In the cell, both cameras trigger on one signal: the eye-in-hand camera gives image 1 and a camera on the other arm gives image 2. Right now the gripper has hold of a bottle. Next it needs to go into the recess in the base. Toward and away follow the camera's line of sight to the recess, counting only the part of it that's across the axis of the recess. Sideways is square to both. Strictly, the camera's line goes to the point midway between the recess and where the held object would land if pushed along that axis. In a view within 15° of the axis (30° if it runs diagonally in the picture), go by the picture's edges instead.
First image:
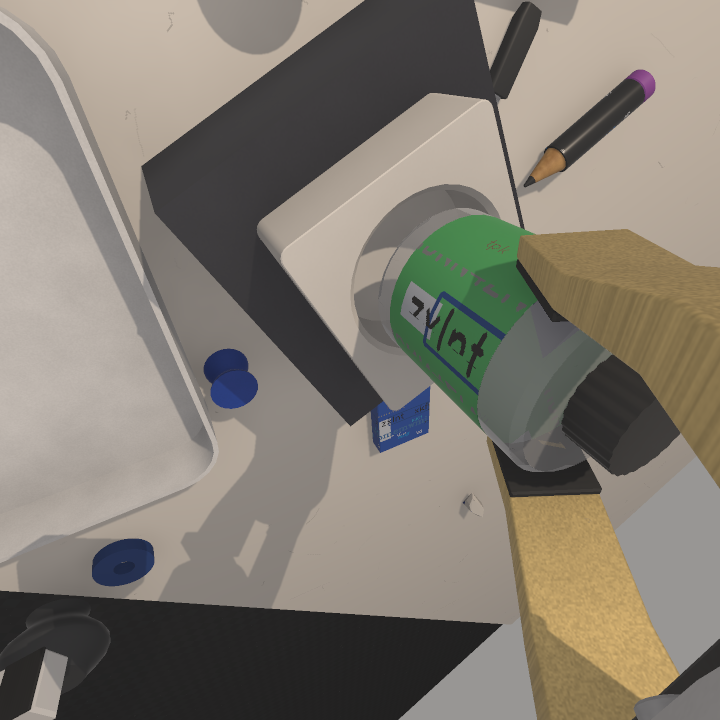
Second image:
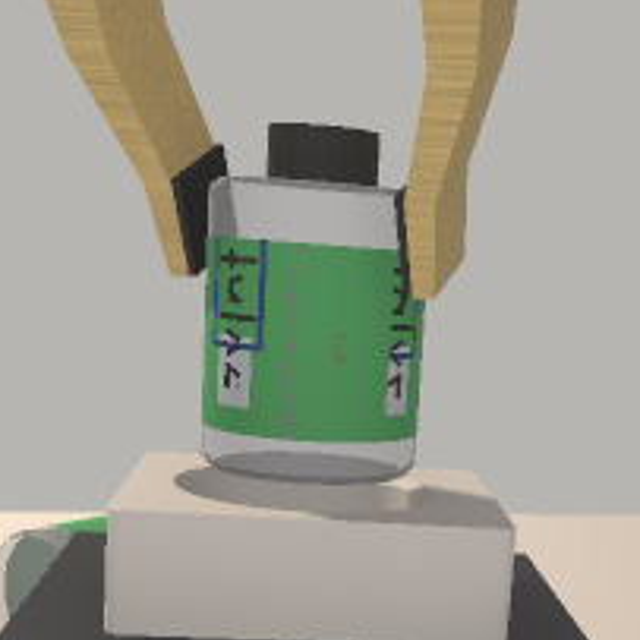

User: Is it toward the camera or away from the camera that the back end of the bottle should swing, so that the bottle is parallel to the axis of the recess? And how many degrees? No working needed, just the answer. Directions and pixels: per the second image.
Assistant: 0 degrees
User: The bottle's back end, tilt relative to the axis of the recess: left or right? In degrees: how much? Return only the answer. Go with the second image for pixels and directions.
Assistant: 0 degrees
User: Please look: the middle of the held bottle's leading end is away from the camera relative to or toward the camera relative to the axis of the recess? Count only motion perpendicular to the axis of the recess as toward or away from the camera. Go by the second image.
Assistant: Away
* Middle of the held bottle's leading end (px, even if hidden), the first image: x=441, y=283
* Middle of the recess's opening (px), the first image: x=432, y=278
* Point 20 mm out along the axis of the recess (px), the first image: x=469, y=304
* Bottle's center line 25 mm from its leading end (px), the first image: x=492, y=317
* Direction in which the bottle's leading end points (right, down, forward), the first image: [-0.43, -0.52, 0.74]
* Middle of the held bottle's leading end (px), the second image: x=308, y=467
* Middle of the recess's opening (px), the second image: x=305, y=486
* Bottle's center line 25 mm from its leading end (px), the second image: x=313, y=357
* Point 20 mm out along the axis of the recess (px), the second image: x=310, y=399
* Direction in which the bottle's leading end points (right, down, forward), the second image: [-0.08, 0.98, 0.19]
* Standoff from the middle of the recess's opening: 4.3 mm
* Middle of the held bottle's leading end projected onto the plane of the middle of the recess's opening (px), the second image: x=307, y=485
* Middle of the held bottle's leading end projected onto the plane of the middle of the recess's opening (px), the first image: x=434, y=277
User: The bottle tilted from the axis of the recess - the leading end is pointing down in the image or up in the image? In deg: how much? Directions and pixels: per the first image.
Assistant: 0 degrees
